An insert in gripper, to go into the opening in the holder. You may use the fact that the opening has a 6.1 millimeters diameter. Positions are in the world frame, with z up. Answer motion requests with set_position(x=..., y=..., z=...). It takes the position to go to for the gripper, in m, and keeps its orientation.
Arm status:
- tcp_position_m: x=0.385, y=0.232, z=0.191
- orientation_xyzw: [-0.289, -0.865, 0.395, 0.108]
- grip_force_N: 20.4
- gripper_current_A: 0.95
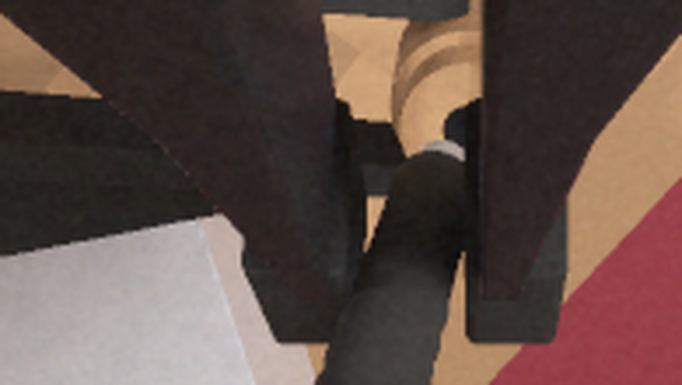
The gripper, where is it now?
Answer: x=0.385, y=0.232, z=0.191

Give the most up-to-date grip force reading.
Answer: 20.4 N

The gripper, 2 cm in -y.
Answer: set_position(x=0.385, y=0.212, z=0.191)
